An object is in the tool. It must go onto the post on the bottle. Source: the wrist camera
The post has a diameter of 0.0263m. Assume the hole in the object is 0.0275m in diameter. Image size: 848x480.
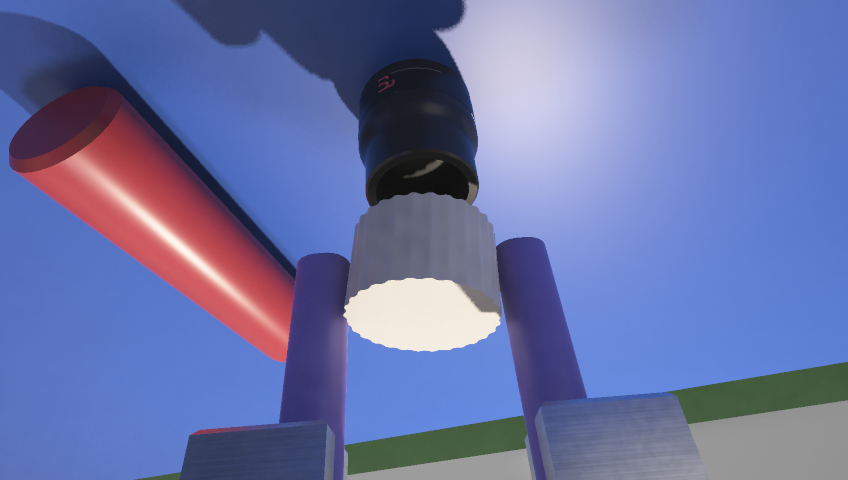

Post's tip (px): (422, 193)
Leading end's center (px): (424, 239)
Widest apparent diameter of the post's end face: 109 px
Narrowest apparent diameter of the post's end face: 75 px
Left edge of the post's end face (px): (368, 198)
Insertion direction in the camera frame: [-0.07, -0.79, 0.60]
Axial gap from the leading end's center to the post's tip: 11 mm
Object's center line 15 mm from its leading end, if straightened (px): (429, 298)
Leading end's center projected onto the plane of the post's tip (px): (421, 202)
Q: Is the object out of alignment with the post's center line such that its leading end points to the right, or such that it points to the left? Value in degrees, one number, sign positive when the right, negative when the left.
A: 5
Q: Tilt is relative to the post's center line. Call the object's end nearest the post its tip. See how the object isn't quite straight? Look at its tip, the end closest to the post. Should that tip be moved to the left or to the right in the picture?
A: Left
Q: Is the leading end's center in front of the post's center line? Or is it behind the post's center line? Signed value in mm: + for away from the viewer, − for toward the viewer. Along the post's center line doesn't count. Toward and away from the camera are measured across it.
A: 3
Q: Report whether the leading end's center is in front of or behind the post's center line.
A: Behind
